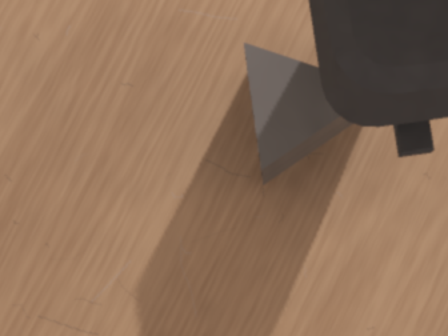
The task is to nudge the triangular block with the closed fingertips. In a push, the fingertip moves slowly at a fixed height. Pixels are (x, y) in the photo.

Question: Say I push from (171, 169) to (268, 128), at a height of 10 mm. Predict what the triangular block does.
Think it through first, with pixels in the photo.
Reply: In the photo, it goes mostly right.
The center of mass is at (294, 112). Projected to the push's height, it's at (293, 117).
The push's line passes through the center of mass.
Pushing right, through the center of mass, slides it with almost no turn.
Answer: It slides along with almost no turn.
